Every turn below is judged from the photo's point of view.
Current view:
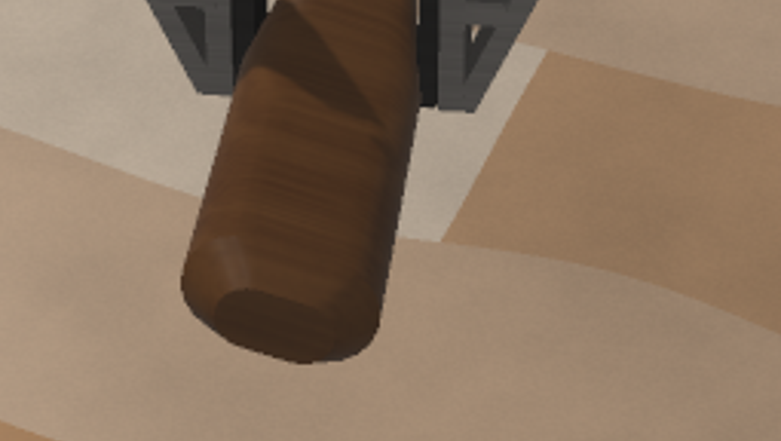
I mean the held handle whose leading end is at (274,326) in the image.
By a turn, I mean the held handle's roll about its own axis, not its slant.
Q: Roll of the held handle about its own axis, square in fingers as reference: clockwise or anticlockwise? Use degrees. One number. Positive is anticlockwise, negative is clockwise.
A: -16
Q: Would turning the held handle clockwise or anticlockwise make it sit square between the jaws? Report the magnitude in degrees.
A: 16° anticlockwise
